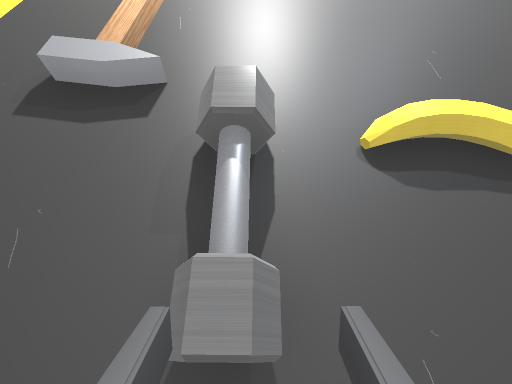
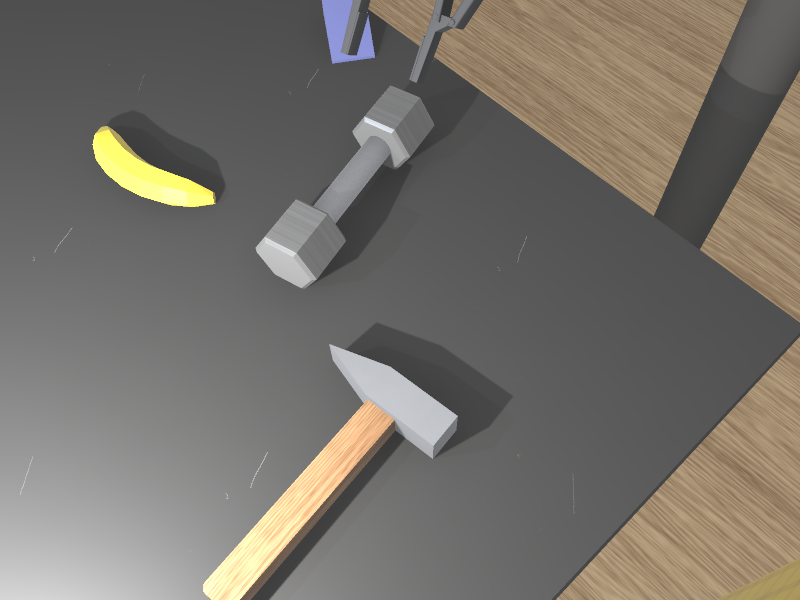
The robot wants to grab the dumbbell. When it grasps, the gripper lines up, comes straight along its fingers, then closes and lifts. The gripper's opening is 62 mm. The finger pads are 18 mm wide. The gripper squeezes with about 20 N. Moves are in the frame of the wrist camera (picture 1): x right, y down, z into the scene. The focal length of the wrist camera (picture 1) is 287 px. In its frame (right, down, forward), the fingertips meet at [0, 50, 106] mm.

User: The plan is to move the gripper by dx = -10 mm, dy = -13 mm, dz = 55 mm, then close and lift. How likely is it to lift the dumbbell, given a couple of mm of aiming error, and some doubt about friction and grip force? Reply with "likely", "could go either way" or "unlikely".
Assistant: unlikely
